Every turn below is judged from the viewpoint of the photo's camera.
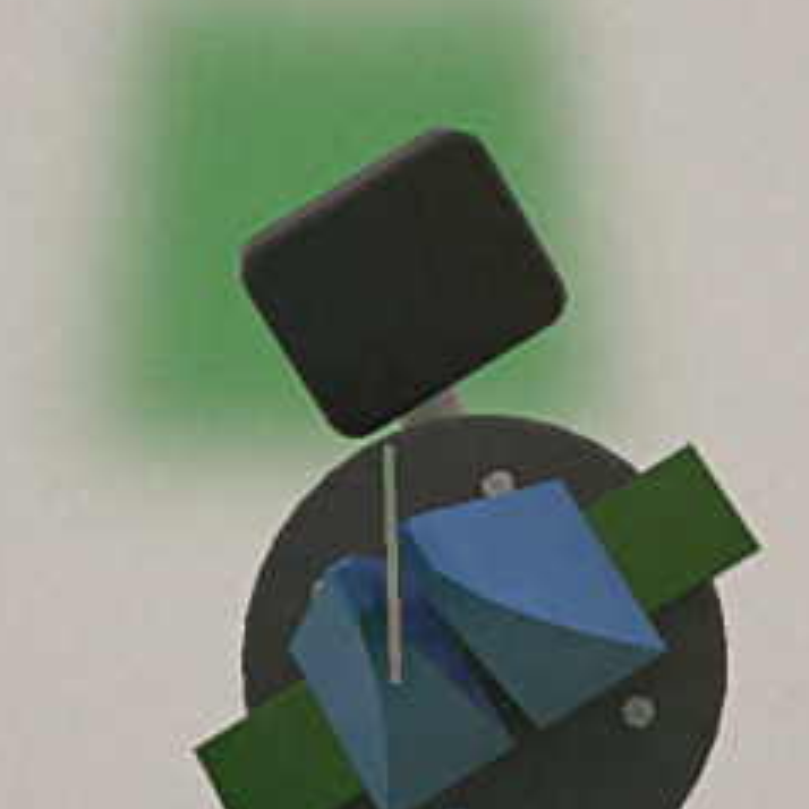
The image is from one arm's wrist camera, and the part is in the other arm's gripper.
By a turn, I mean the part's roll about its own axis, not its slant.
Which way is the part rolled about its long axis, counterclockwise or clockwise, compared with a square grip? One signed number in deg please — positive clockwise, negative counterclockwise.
29
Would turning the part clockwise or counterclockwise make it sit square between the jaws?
counterclockwise
